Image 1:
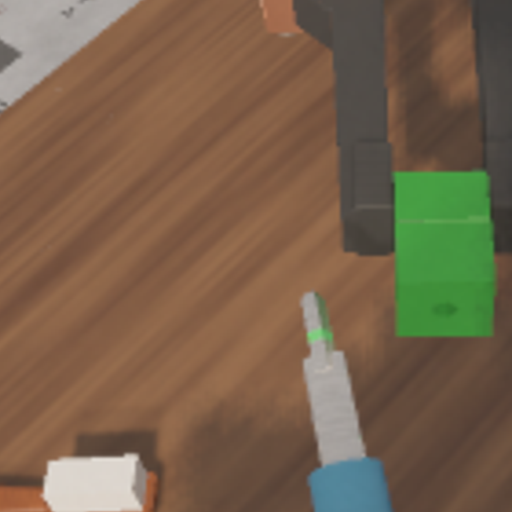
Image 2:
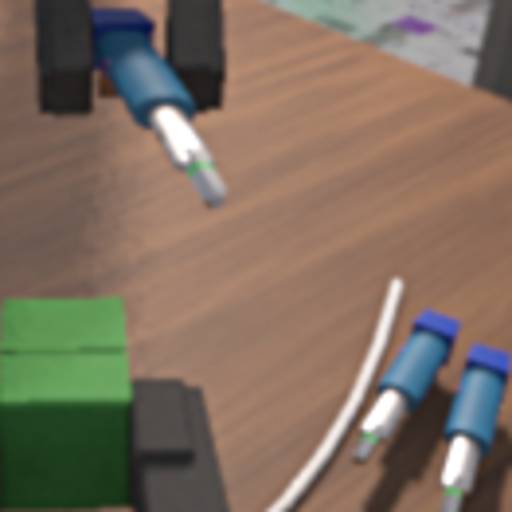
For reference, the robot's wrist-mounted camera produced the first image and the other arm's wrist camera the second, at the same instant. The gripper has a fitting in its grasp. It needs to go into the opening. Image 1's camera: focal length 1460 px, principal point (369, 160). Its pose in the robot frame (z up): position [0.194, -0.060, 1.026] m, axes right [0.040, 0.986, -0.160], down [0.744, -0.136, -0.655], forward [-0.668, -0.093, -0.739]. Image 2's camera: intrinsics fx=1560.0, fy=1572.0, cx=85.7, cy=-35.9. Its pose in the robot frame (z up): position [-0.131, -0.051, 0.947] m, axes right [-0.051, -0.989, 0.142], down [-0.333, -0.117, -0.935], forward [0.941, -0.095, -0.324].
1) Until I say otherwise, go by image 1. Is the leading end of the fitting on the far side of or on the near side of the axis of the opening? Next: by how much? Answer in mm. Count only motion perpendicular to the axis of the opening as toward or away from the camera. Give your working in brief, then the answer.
Image 1: tip at (311, 295), opening at (445, 310)
Image 2: tip at (217, 201), opening at (63, 350)
Let g be the gap along the axis, d the offset away from image 1's camera, and s the offset to the right in image 1
s ≈ -21.3 mm
In image 1 it looks -3.1 mm out along the axis: 0.82 g + 0.57 d + 0.03 s = -3.1
In image 2 it looks 19.5 mm out along the axis: 0.53 g - 0.85 d + 0.01 s = 19.5
Solving: g = 9.2 mm, d = -17.5 mm
Final answer: 17.5 mm to the near side
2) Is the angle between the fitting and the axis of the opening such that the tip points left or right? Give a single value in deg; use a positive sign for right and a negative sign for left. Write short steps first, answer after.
Tip at (311, 295)
30 mm back along its center line: (345, 468)
If it were straight, that would be at (307, 471)
The difference has a component of 37.3 px right
At about 7.15 px/mm, that's 37.3 / 7.15 = 5.2 mm
Its tail end leans asin(5.2 / 30) = 10° that way, so its tip points left
Final answer: -10
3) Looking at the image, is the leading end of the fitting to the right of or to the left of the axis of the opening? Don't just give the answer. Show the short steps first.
Tip at (311, 295), opening at (445, 310)
Gap along the axis ≈ 9.0 mm
Pushed straight in, it lands at (311, 248)
Its miss has a component of 132.0 px left
Scale that way ≈ 6.19 px/mm
Offset = 132.0 / 6.19 = 21.3 mm
Final answer: Left
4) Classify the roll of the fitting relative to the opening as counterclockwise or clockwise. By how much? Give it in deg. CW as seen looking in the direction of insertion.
Hard to tell from this view: somewhere between 7° clockwise and 31° counterclockwise. I'd look again from closer, or from another side.
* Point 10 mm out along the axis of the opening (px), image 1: (447, 361)
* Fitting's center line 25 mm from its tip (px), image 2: (172, 127)
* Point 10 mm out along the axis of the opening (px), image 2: (63, 311)
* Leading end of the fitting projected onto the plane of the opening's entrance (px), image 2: (224, 232)
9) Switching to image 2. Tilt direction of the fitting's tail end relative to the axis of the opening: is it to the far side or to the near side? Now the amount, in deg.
1° to the near side
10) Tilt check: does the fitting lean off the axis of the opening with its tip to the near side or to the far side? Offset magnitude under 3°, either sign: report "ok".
ok
